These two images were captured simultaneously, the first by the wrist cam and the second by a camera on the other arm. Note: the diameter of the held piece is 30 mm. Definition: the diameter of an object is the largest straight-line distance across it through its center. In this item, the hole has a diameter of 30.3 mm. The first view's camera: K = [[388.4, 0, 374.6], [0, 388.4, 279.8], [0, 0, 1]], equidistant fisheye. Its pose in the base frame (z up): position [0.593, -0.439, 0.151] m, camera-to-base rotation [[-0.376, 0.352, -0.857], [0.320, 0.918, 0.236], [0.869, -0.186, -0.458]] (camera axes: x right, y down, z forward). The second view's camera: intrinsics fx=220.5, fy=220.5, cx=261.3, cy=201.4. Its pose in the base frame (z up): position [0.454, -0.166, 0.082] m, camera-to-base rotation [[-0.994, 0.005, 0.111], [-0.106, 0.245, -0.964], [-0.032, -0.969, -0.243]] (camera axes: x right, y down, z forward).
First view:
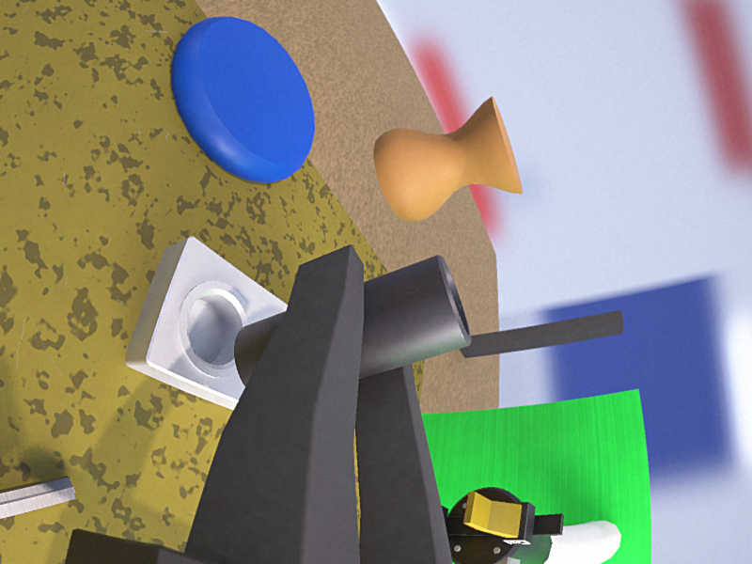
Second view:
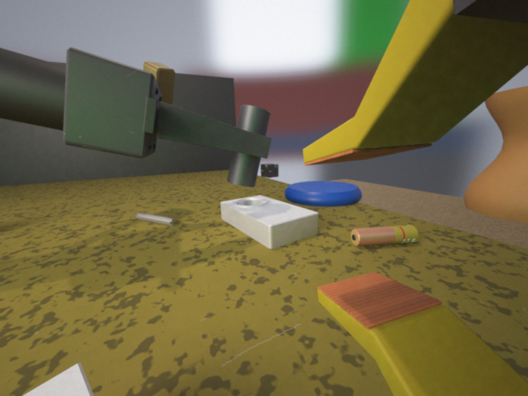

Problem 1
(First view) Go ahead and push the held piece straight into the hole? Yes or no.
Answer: No. Swing the held piece's rear end 9 deg toward the bottom of the picture and 11 deg nearer to the camera, pivoting on its tip. Shift the held piece 15 mm toward the top of the picture and 1 mm further from the camera. Then slide it straight in.
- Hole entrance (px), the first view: (219, 328)
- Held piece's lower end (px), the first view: (260, 363)
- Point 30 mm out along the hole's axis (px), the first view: (269, 320)
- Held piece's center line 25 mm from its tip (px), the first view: (317, 345)
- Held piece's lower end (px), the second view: (240, 183)
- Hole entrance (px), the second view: (250, 201)
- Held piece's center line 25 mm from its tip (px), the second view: (245, 160)
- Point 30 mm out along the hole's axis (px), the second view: (249, 175)
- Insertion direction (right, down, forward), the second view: [0.03, 0.97, 0.24]
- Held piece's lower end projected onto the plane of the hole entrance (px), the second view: (242, 204)
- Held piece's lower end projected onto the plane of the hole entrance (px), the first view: (222, 365)
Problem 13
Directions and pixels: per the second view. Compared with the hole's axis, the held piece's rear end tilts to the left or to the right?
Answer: Right
